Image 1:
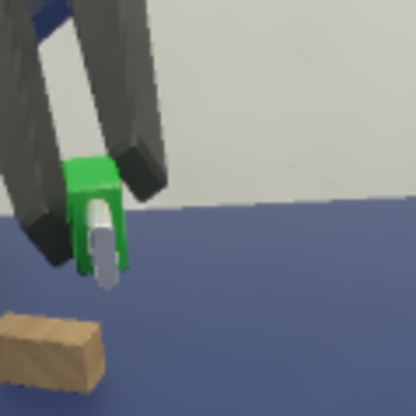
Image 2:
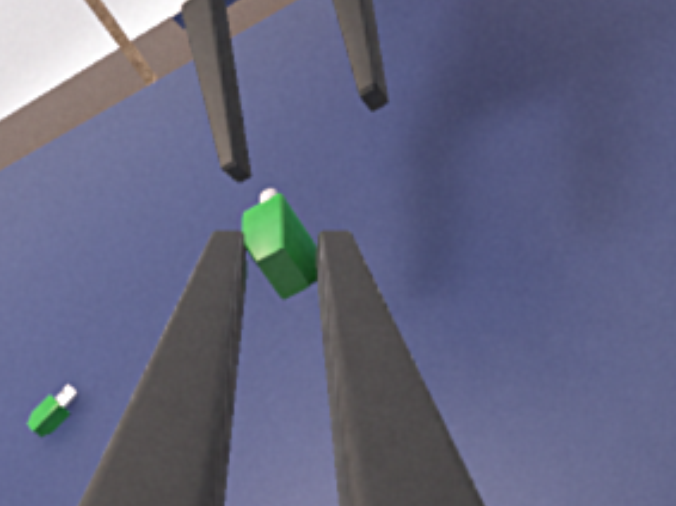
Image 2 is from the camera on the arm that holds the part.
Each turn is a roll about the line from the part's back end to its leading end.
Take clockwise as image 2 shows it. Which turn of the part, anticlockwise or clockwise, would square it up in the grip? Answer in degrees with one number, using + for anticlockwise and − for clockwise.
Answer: -31
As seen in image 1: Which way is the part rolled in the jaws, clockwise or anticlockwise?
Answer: clockwise
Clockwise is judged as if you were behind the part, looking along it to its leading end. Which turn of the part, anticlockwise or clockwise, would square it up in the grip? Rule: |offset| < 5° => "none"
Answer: clockwise
